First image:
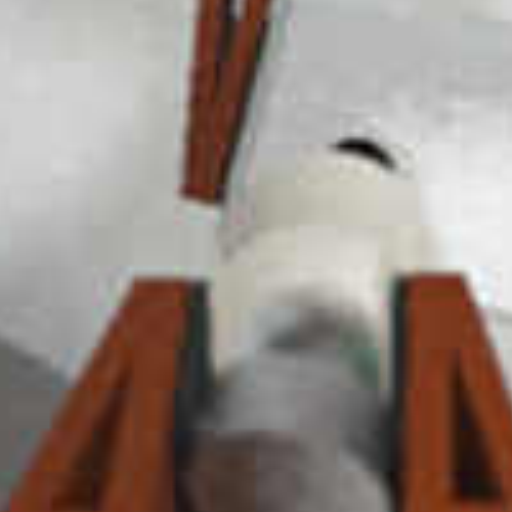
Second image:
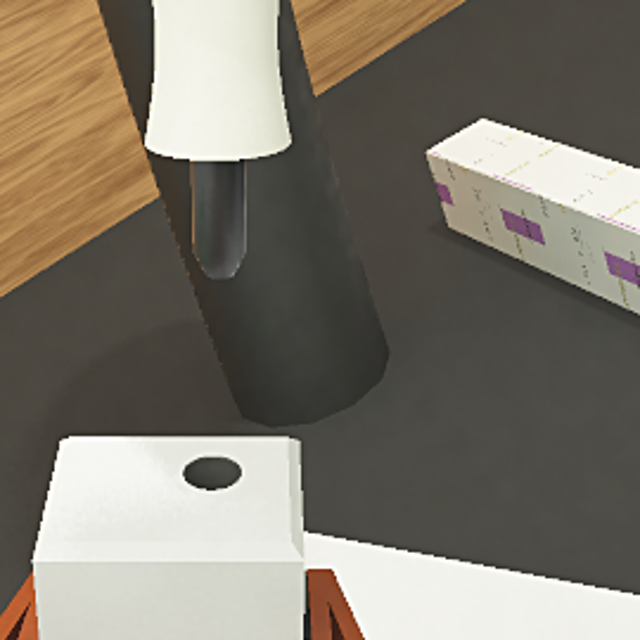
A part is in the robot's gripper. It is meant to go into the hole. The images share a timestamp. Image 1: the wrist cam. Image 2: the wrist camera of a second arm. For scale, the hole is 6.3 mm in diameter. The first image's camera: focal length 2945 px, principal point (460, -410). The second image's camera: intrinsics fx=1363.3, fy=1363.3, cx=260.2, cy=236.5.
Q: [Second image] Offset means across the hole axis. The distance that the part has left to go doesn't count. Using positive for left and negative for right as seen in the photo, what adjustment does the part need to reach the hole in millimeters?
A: +1.2 mm
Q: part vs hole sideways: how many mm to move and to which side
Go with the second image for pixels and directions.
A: 1.2 mm, left
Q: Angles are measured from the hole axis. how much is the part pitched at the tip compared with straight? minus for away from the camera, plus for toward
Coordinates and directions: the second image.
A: +6.7°
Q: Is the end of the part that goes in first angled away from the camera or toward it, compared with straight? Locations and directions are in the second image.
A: toward
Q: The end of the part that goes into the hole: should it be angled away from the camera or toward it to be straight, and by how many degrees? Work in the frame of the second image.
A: Away from the camera, 6.7°
